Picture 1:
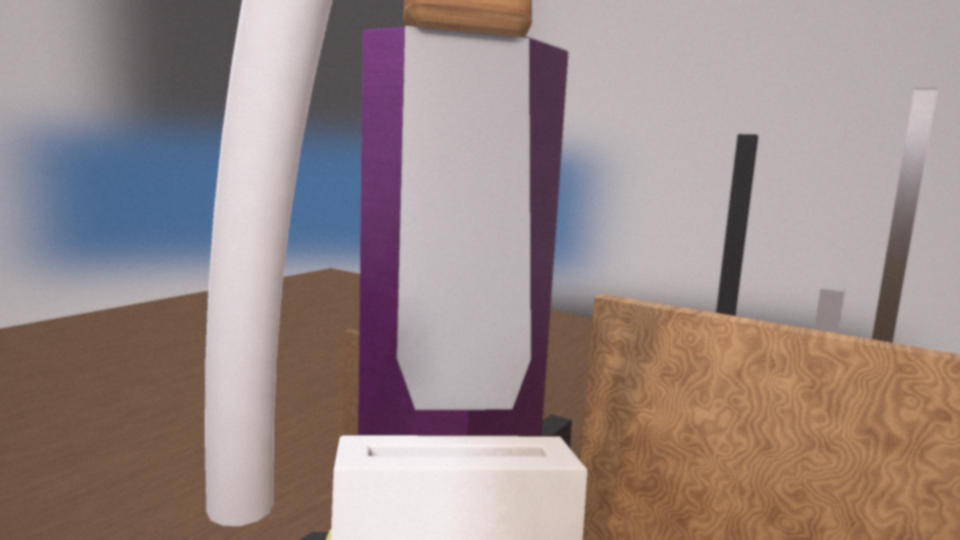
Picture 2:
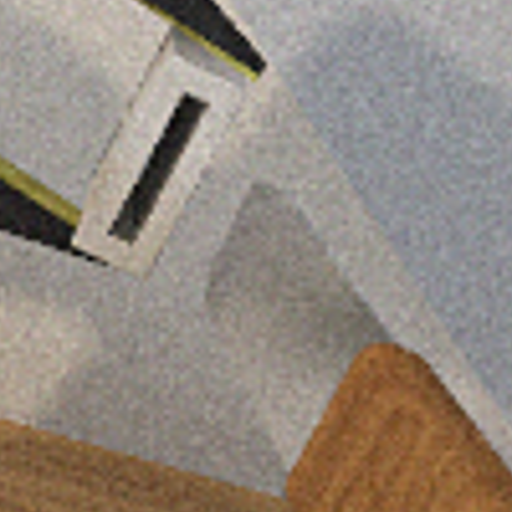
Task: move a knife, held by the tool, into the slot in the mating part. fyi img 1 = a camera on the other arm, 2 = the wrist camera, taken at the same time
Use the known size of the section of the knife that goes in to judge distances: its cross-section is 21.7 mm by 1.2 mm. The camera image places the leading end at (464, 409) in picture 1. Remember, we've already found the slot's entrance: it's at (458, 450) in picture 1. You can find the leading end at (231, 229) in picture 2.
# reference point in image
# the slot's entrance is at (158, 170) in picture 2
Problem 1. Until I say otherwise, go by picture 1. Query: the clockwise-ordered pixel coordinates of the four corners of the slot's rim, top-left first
(369, 444), (541, 445), (548, 455), (368, 455)

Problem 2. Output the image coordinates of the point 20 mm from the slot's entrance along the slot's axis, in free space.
(466, 308)

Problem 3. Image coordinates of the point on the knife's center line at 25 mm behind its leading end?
(465, 255)

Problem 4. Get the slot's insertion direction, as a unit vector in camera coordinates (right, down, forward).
[-0.05, 1.00, 0.07]

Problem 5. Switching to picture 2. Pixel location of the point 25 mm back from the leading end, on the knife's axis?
(270, 292)

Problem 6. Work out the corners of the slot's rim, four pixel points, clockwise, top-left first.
(184, 92), (209, 105), (133, 247), (108, 234)

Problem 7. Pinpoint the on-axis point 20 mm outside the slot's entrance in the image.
(153, 203)

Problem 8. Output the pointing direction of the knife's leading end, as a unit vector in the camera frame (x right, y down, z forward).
[-0.15, -0.35, 0.92]

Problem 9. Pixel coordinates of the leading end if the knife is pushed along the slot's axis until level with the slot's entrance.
(231, 225)

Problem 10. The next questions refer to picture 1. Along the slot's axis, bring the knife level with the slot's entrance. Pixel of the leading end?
(463, 420)

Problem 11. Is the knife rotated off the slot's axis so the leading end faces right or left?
Right

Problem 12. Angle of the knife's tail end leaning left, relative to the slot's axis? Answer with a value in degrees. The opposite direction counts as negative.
+3

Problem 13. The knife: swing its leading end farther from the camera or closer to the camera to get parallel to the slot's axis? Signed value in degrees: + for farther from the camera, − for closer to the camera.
+13

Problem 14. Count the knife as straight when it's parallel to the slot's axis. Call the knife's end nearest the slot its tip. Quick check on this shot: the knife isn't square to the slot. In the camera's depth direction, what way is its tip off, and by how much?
Toward the camera, 13°

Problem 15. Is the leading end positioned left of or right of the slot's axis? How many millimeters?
0.5 mm right

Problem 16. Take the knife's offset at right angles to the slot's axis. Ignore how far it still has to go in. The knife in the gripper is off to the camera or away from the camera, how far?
Away from the camera, 13.9 mm.

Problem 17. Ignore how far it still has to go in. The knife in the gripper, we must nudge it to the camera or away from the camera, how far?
To the camera, 13.9 mm.

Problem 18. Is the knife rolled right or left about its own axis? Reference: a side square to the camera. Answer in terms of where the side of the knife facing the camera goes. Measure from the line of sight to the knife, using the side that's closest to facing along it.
Right
